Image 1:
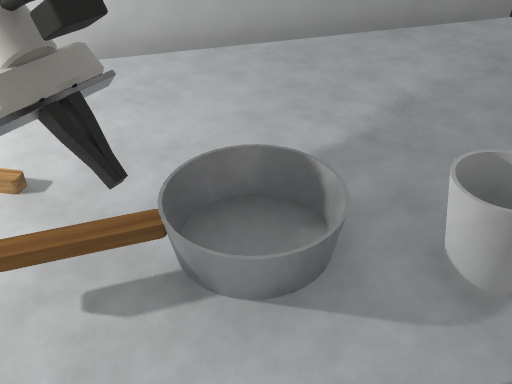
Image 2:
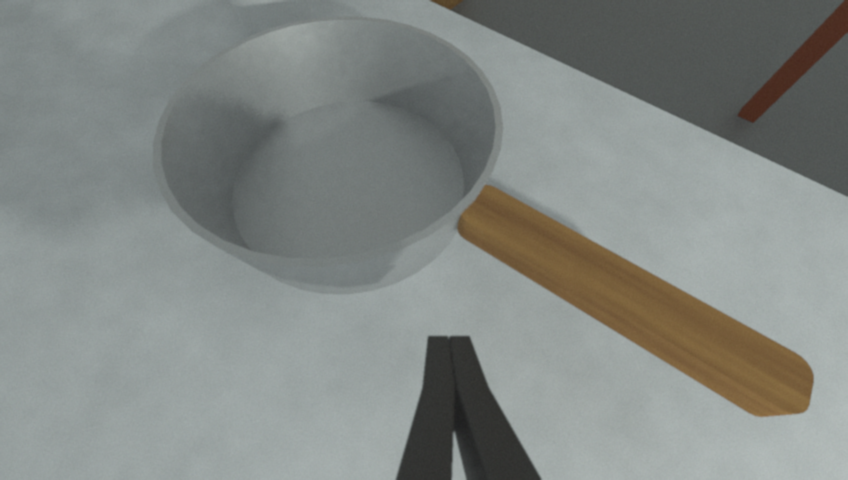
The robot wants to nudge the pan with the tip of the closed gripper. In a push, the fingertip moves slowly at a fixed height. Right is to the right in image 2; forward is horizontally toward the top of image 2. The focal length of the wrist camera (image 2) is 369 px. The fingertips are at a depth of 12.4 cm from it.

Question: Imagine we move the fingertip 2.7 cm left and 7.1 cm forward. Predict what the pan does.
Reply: It slides along with almost no turn.

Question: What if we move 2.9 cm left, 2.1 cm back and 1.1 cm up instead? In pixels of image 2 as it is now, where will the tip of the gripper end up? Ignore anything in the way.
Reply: [349, 425]

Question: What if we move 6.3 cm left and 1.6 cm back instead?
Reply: [247, 408]

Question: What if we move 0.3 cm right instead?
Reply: [458, 356]
